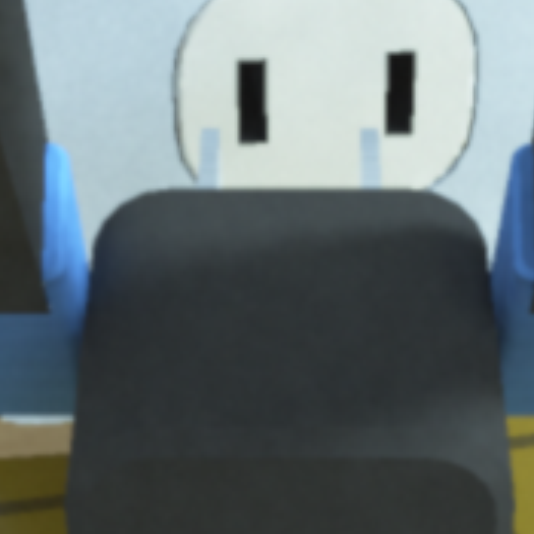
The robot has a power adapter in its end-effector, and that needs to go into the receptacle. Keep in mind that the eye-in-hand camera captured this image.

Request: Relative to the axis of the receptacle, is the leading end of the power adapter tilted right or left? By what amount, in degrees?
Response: Right, 7 degrees

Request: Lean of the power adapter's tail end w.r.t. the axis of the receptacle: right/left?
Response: Left

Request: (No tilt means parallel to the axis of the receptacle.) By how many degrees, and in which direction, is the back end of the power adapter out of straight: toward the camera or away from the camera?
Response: 2°, away from the camera

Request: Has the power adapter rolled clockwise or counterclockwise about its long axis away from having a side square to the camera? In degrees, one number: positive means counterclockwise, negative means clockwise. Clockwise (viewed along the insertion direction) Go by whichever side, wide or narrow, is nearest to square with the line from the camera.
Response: 0

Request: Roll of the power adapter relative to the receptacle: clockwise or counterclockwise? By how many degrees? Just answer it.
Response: 0 degrees

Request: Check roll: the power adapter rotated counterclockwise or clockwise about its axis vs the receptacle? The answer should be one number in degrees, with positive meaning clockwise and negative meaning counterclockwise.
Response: 0

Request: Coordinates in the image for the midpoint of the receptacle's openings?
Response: [326, 98]

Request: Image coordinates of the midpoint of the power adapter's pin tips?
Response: [289, 161]

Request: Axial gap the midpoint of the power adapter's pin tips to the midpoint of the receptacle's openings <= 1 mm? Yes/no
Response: No

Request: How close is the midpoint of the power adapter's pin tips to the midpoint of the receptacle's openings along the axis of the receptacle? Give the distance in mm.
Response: 11 mm

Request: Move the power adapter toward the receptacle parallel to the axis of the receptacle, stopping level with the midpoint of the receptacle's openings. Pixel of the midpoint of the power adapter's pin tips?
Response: [275, 101]

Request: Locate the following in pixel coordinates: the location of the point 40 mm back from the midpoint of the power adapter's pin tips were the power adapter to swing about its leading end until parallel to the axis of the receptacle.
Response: [358, 442]
